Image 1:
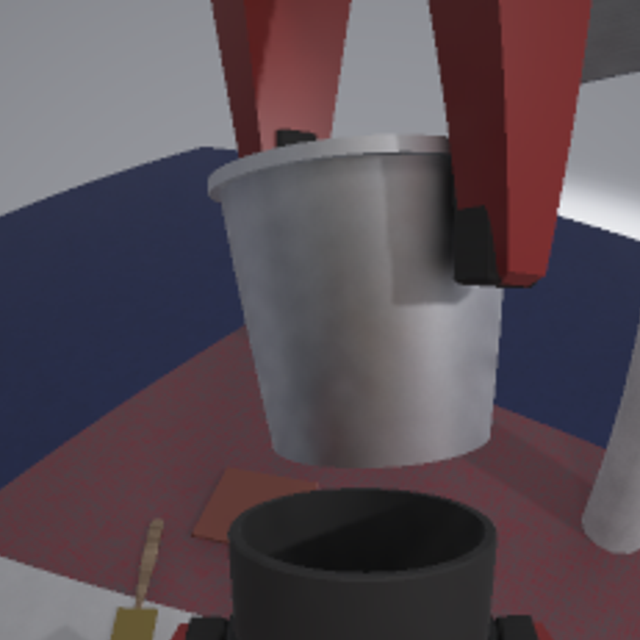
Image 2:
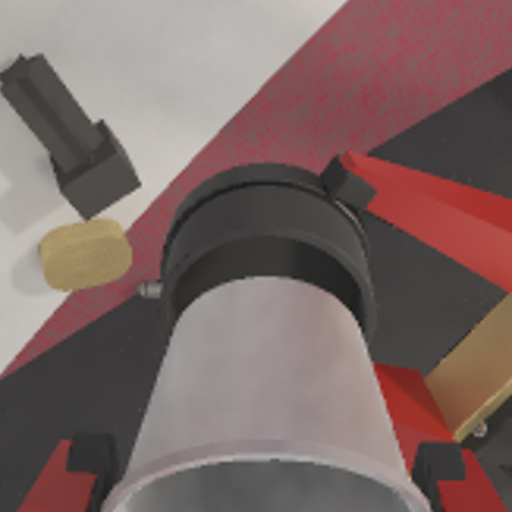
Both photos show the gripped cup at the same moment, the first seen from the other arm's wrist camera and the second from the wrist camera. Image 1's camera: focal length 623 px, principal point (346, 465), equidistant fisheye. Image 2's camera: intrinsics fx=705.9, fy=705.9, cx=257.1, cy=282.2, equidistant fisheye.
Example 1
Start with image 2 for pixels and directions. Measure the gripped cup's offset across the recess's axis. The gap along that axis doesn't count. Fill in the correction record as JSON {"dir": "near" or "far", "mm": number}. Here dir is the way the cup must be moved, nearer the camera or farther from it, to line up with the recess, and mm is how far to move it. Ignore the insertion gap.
{"dir": "far", "mm": 3.2}
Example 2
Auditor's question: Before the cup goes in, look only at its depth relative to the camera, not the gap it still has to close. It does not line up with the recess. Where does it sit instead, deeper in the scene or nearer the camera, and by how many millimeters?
Nearer the camera, 3.2 mm
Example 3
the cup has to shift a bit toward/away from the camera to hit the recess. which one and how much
away, 3.2 mm
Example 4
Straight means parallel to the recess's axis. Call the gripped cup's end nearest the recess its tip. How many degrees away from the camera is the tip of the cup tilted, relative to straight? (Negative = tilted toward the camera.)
-5°
